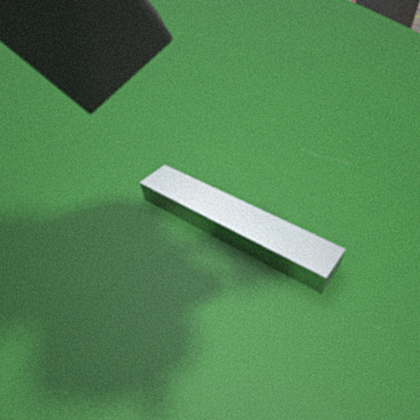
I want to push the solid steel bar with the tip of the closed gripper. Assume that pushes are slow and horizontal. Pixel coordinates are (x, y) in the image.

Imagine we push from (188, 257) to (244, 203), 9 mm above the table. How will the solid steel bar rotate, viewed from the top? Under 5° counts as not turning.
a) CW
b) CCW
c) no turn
a
